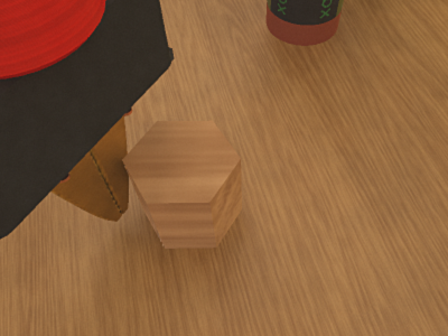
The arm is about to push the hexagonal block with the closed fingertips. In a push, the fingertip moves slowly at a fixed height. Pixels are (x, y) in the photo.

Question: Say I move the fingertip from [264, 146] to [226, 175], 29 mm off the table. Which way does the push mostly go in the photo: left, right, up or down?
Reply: left

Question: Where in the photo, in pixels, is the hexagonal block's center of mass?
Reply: [187, 186]

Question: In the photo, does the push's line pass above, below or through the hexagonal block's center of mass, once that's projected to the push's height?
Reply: Below it

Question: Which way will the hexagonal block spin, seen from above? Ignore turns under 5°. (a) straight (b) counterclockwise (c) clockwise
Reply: c
